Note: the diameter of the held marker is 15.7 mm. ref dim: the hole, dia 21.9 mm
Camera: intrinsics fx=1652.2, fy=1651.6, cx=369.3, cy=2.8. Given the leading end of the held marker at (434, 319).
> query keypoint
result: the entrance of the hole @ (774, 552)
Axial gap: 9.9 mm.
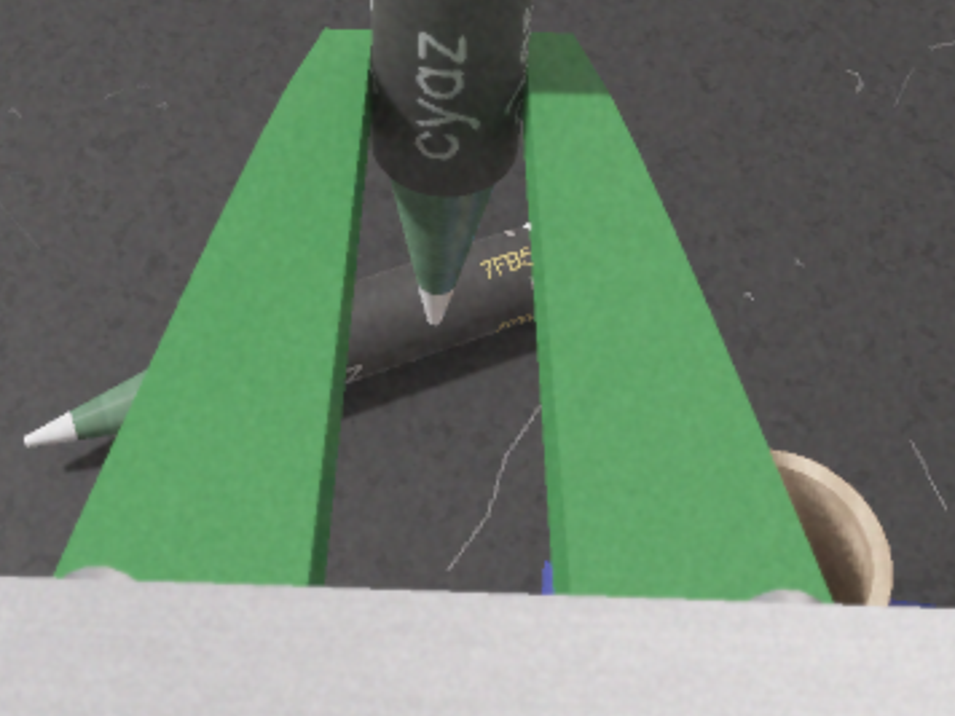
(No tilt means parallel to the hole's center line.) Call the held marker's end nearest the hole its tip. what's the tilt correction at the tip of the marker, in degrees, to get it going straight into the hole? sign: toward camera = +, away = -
-2°
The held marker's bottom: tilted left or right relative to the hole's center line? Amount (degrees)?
1° left
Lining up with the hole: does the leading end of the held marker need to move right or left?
Right
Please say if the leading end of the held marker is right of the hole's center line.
No
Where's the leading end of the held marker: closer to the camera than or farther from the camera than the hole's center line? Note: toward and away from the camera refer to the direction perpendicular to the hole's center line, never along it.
Farther
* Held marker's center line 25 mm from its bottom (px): (442, 183)
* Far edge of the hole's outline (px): (779, 465)
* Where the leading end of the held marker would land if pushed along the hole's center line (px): (434, 365)
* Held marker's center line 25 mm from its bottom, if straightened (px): (435, 188)
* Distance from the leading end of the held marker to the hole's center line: 4.50 cm
